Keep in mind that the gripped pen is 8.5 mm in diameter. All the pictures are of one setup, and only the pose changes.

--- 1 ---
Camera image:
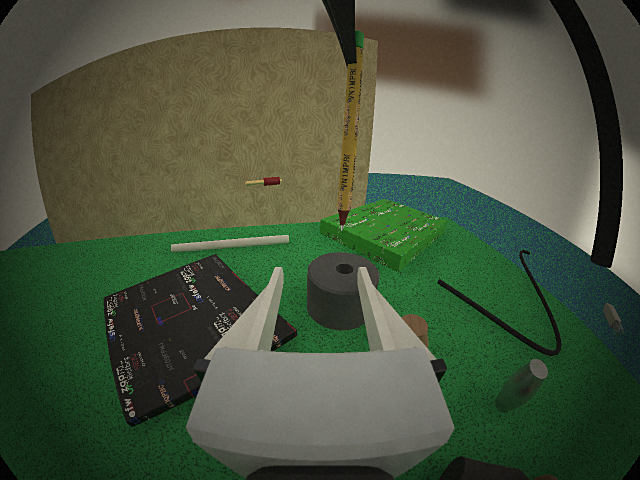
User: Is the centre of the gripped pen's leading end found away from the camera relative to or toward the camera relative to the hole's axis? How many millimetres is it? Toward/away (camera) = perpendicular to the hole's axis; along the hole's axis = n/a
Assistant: 0.9 mm toward
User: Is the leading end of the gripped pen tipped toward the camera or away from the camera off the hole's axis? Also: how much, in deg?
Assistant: 7° toward

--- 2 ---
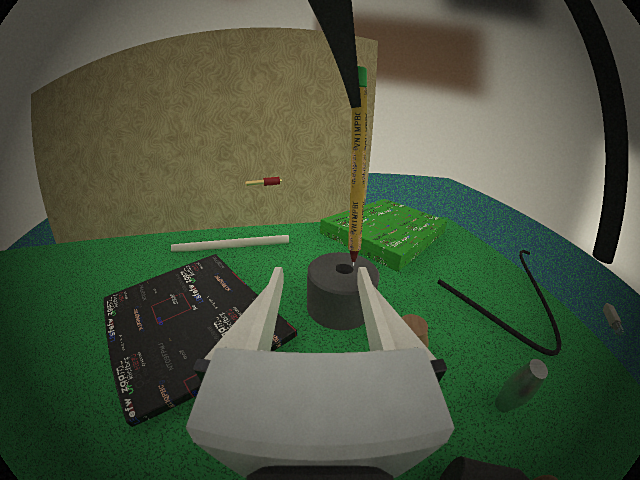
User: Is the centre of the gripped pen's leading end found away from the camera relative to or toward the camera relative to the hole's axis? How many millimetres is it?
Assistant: 2.9 mm away
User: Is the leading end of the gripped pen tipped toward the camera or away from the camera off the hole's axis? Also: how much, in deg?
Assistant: 1° toward

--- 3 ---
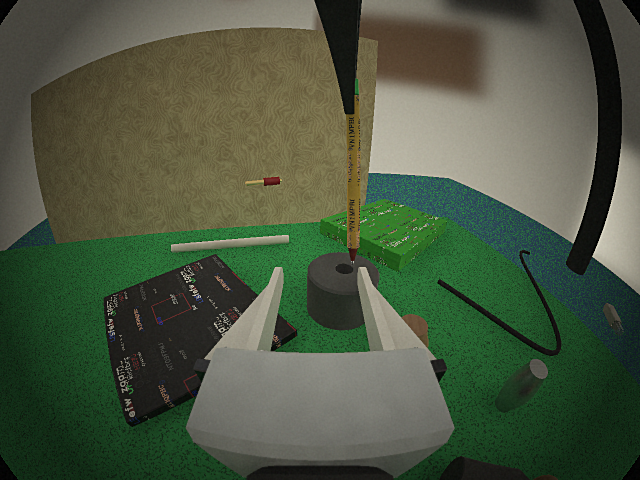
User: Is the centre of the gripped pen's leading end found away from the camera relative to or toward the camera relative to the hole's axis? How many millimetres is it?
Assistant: 5.4 mm away
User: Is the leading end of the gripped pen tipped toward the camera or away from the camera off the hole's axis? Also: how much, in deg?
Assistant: 9° toward

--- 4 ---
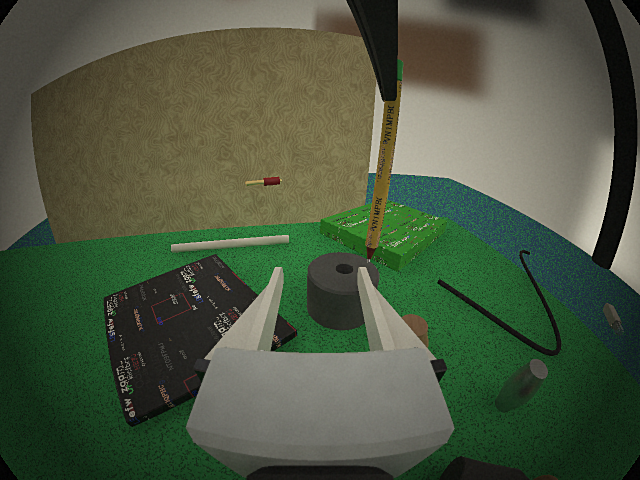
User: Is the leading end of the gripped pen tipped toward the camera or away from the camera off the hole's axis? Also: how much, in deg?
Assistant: 0°

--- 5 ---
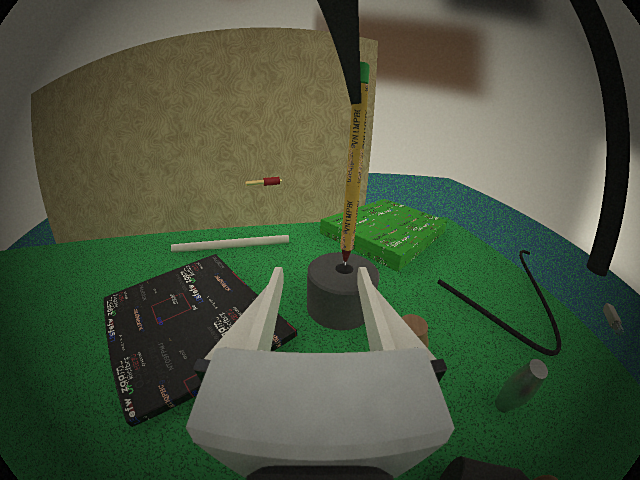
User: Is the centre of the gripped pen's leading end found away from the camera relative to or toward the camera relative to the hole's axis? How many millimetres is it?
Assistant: 0.0 mm
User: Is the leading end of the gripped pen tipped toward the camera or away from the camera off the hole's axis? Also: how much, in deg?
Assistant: 0°

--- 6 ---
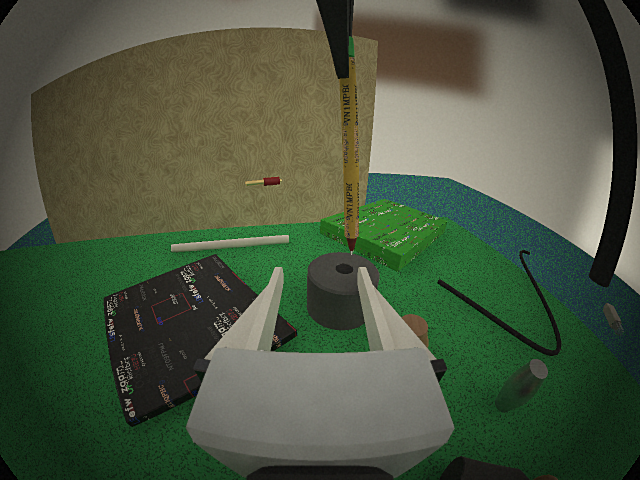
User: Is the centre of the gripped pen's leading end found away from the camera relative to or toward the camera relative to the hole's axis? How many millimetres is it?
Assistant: 6.6 mm toward
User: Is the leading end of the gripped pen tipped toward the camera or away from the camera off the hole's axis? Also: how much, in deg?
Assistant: 1° away

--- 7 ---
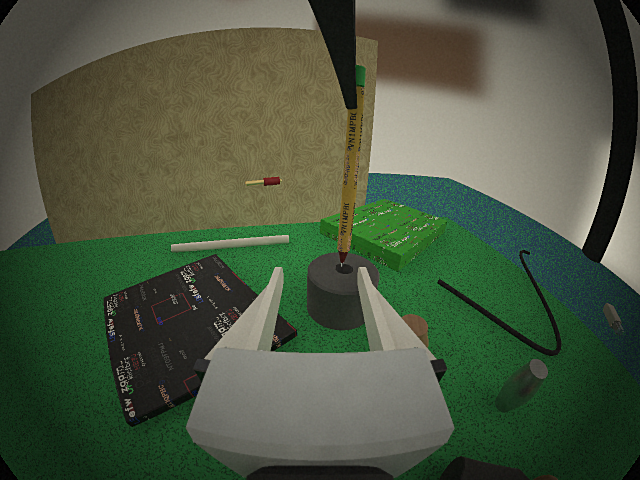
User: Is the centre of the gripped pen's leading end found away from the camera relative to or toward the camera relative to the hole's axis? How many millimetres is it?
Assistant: 1.1 mm away
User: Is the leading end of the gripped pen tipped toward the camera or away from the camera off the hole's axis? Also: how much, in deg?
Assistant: 0°

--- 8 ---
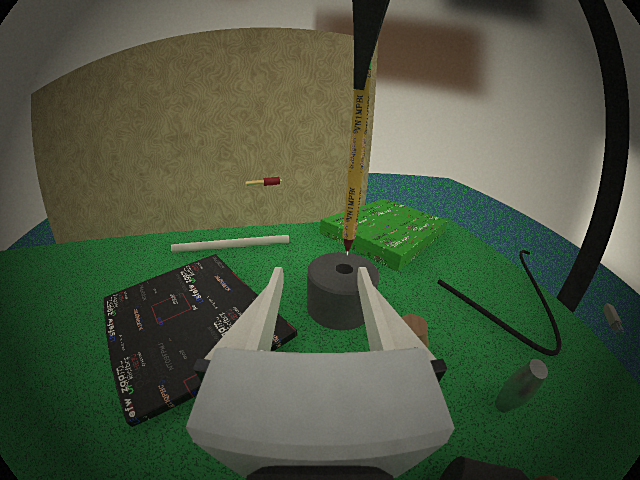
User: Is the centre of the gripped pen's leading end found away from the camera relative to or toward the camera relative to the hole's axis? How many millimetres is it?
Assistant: 0.3 mm toward
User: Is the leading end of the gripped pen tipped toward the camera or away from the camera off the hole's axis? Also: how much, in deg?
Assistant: 0°
